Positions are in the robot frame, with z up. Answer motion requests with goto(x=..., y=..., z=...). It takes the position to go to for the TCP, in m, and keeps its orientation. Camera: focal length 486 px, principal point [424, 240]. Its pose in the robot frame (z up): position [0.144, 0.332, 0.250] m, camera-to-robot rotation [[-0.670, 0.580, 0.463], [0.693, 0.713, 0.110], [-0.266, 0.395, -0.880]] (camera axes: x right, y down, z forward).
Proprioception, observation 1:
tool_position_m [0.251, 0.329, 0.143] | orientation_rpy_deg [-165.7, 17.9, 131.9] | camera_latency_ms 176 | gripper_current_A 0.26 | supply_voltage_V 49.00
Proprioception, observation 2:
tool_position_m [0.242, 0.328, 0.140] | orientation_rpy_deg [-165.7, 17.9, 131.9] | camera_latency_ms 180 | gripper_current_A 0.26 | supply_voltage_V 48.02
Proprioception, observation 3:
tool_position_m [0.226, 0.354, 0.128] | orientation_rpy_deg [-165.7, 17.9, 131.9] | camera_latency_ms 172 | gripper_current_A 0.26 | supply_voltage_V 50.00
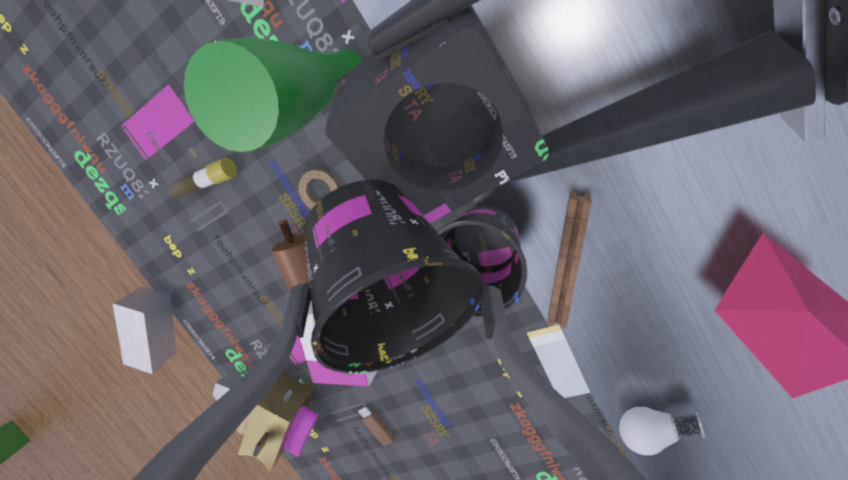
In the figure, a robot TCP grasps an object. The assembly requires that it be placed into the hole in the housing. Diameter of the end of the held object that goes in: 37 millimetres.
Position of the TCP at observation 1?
[0.251, 0.329, 0.143]

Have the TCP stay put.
goto(x=0.226, y=0.354, z=0.128)

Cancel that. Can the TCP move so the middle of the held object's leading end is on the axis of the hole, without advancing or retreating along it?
goto(x=0.191, y=0.361, z=0.125)
